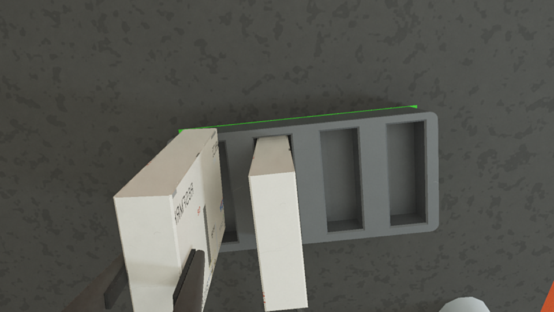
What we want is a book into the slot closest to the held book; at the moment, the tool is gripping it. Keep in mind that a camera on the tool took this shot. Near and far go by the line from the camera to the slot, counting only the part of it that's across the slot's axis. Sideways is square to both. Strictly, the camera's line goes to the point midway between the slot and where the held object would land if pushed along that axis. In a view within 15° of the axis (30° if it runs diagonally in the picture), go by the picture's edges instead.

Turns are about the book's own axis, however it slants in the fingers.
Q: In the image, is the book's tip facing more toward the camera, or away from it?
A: away

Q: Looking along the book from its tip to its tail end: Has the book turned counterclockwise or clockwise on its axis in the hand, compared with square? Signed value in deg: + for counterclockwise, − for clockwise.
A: -4

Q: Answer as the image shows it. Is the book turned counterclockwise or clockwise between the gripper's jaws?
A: counterclockwise
